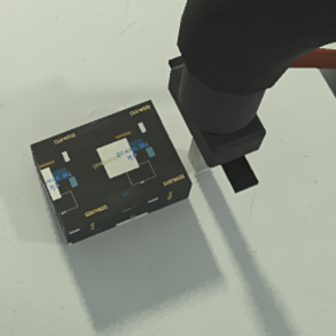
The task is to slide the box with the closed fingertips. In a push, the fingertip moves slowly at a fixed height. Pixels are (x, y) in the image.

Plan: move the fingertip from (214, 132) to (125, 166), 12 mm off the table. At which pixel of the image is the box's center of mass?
(110, 171)

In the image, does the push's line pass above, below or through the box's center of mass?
Through it

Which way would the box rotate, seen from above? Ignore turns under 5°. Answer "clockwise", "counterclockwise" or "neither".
neither
